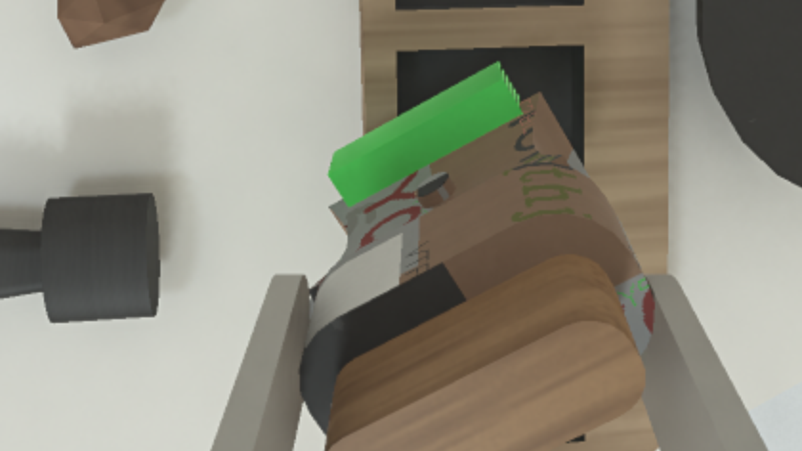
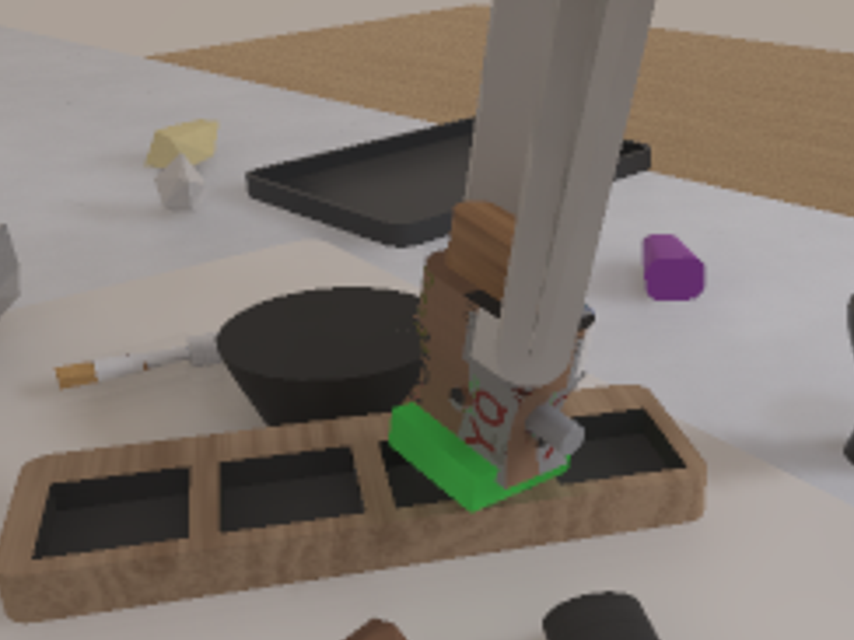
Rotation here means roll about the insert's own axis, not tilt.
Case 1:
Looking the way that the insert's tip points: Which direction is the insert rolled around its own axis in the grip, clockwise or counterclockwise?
Counterclockwise
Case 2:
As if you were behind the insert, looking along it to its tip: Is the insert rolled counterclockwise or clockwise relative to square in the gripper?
Counterclockwise
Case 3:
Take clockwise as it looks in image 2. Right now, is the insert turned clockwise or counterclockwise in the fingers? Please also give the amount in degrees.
30° counterclockwise
